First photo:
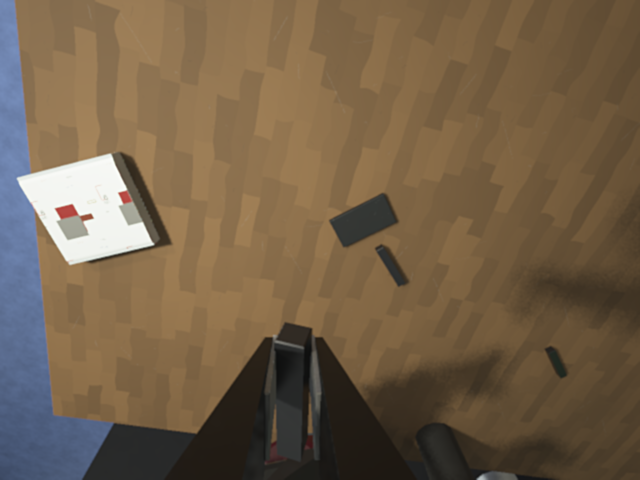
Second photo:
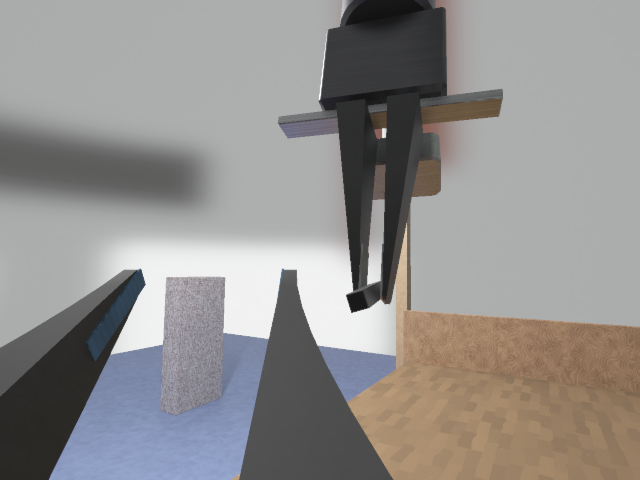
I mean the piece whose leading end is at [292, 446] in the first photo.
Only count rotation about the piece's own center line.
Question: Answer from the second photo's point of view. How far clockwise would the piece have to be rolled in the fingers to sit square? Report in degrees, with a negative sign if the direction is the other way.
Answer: 18

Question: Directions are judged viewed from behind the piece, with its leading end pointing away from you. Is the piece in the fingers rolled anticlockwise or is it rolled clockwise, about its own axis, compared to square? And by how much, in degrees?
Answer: clockwise, 18 deg

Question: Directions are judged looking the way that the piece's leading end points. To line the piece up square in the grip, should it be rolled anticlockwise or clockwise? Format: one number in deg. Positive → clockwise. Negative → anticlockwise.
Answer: -18

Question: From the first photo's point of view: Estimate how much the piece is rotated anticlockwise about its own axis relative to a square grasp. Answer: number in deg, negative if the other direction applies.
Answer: -18
